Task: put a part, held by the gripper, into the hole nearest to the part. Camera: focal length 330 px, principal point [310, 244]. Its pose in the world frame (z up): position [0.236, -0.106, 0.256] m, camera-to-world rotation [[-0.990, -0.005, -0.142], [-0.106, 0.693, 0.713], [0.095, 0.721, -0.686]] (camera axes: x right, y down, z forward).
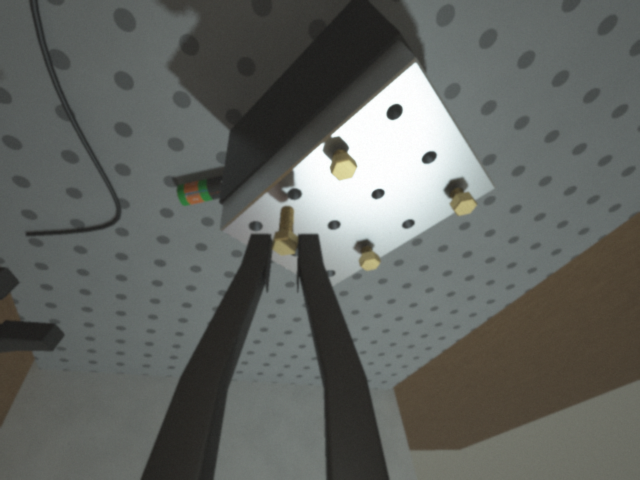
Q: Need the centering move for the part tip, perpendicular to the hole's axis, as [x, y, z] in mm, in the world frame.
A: [-4.2, -5.7, 0.0]
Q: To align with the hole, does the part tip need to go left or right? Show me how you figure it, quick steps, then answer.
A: Tip at [287, 210], hole at [294, 194]
Gap along the axis ≈ 7.6 mm
Pushed straight in, it lands at [286, 201]
Its miss has a component of 8.5 px left
Scale that way ≈ 1.74 px/mm
Offset = 8.5 / 1.74 = 4.9 mm
Answer: right
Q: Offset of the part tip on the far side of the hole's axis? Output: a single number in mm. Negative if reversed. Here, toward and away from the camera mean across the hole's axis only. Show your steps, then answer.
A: Tip at [287, 210], hole at [294, 194]
Gap along the axis ≈ 7.6 mm
Pushed straight in, it lands at [286, 201]
Its miss has a component of 7.0 px away from the camera
Scale that way ≈ 1.37 px/mm
Offset = 7.0 / 1.37 = 5.1 mm
Answer: 5.1
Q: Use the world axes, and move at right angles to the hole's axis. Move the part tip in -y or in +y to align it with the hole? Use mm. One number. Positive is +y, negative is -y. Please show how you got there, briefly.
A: Move right ≈ 4.9 mm, along [-0.99, -0.13, 0.00]
Move away from the camera ≈ -5.1 mm, along [-0.13, 0.99, 0.00]
y: 4.9 × -0.13 + -5.1 × 0.99 = -5.7 mm
Answer: -5.7
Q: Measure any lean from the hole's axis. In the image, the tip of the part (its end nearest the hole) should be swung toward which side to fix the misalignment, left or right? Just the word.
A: left
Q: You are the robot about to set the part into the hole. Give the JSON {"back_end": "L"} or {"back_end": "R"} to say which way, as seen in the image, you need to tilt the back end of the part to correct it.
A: {"back_end": "R"}
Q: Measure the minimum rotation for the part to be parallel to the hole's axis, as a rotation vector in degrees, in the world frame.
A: [0, -5, 0]
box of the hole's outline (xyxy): [287, 187, 302, 200]
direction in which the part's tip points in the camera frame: [0.00, -0.72, 0.70]
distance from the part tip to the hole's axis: 7.1 mm
